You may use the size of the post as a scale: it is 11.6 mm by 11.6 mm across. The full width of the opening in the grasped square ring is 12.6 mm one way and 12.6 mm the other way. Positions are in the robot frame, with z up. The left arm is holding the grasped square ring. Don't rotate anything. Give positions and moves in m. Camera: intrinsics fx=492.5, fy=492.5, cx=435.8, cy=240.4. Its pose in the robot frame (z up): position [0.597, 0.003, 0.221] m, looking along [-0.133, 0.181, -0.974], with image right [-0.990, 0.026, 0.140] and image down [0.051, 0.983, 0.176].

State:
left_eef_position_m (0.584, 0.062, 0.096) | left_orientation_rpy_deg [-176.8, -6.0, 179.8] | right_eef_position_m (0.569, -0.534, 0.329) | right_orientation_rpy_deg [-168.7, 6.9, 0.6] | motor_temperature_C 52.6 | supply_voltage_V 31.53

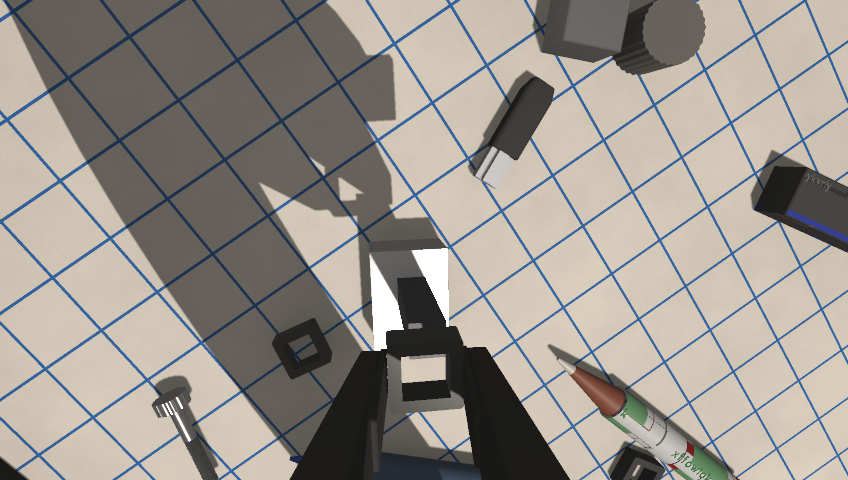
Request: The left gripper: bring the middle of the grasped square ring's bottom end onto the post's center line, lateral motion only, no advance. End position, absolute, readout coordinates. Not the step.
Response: (0.581, 0.062, 0.096)
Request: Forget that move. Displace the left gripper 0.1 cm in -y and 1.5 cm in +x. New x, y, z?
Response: (0.599, 0.061, 0.096)
